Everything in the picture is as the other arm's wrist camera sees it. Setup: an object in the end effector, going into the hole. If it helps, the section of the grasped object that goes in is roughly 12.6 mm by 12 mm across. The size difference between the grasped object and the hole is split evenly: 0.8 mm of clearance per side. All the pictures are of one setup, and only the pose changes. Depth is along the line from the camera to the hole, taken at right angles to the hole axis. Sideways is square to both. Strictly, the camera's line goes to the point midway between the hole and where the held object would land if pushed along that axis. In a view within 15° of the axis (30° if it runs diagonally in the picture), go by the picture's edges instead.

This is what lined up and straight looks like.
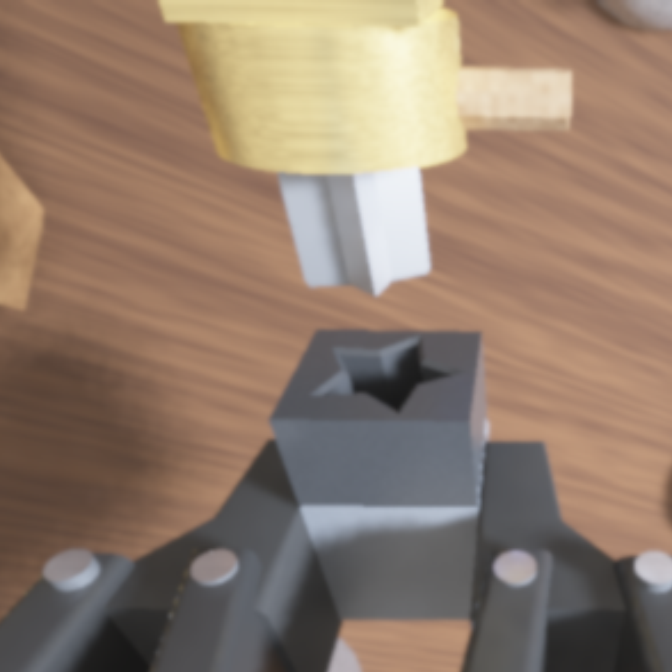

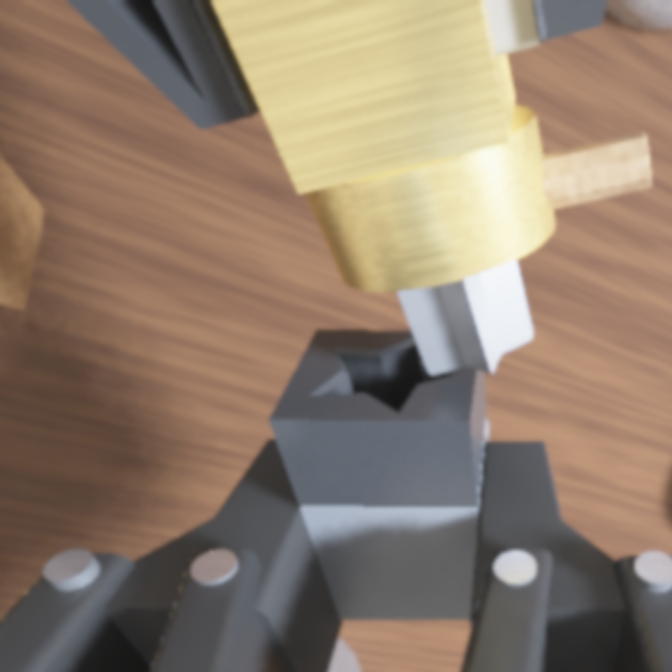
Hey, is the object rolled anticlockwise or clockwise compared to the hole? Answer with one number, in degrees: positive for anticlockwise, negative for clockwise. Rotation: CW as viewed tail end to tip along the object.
0
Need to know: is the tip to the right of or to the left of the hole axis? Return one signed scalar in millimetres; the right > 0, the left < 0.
10.9

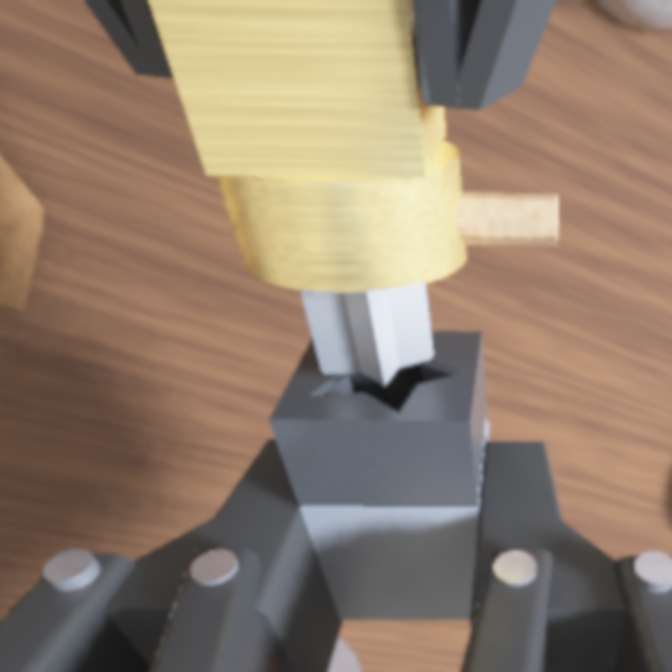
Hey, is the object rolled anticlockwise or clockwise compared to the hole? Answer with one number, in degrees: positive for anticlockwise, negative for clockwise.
0
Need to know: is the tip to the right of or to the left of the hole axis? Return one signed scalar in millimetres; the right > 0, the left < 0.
-0.7

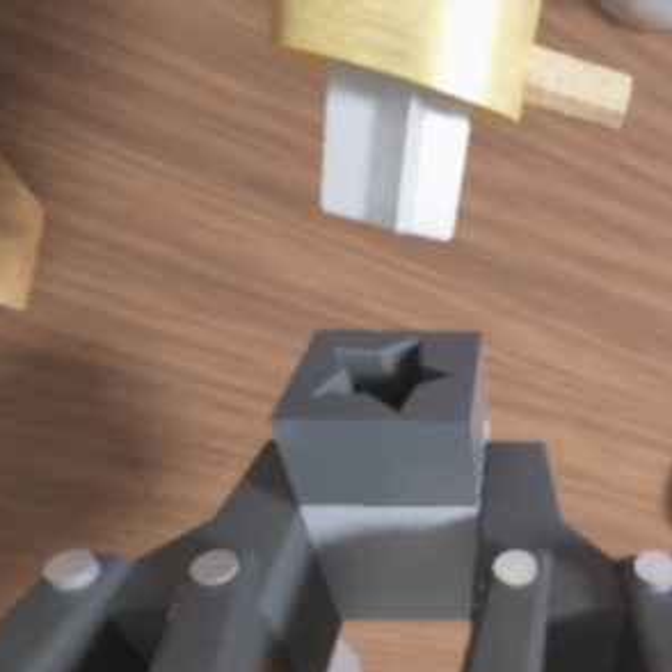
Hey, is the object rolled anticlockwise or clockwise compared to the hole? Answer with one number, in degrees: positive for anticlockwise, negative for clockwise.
0
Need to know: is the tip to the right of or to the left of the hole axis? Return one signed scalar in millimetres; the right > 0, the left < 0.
2.6

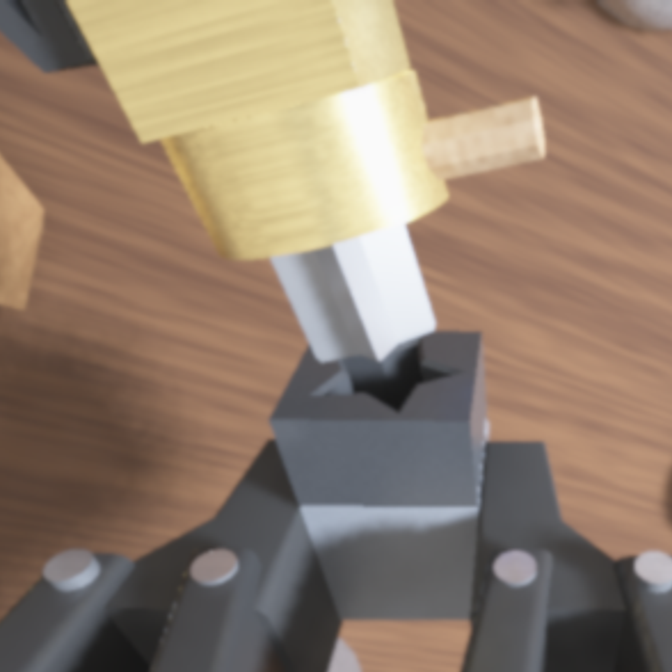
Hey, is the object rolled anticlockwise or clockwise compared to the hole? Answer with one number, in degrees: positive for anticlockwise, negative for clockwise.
-4

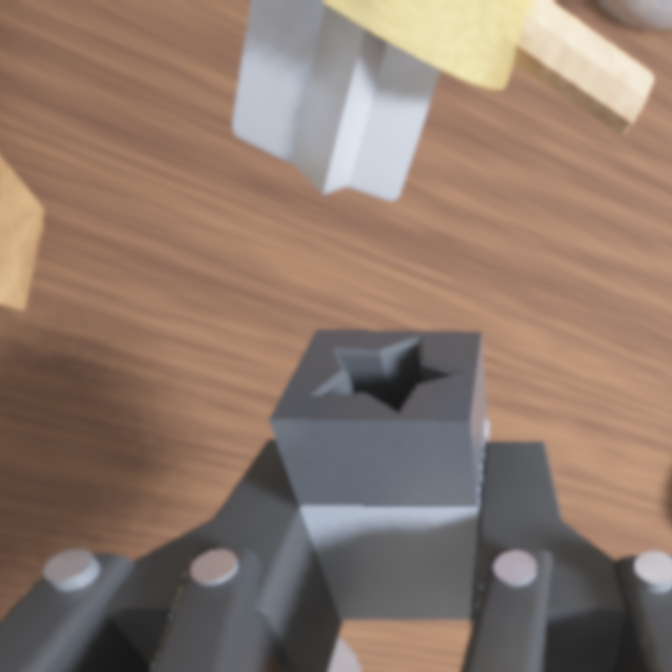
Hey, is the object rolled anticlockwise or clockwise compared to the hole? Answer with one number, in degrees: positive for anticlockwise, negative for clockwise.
-1
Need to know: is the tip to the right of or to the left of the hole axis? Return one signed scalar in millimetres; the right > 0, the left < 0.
-2.4

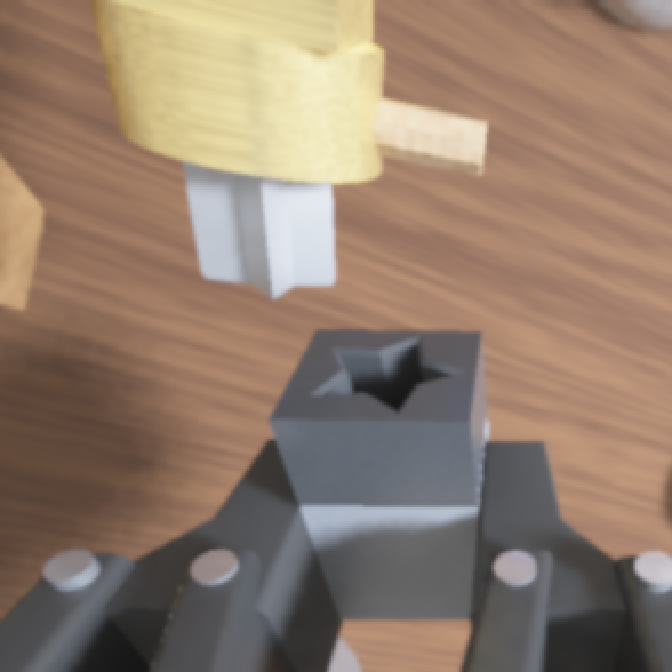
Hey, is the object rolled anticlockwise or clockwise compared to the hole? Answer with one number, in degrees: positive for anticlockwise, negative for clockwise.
1
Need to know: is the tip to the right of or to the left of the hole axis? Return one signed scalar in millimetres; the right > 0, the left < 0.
-9.7

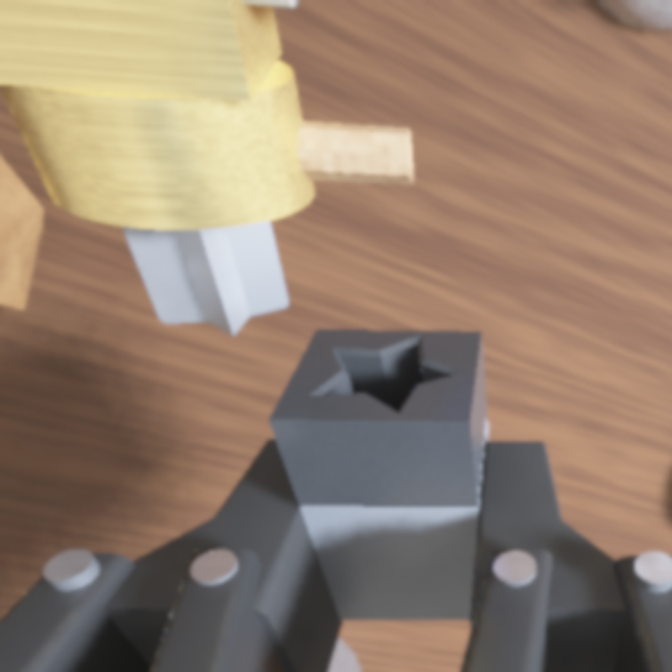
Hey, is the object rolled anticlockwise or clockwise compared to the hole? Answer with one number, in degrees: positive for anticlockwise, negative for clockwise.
7
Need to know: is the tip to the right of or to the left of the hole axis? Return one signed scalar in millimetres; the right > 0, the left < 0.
-15.0
